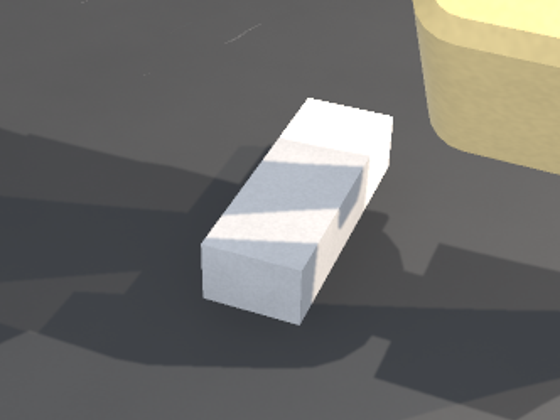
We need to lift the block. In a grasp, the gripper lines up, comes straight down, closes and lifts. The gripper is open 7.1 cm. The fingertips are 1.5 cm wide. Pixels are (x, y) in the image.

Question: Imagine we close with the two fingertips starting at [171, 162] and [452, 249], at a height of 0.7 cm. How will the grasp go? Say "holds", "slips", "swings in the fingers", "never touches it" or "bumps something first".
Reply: holds
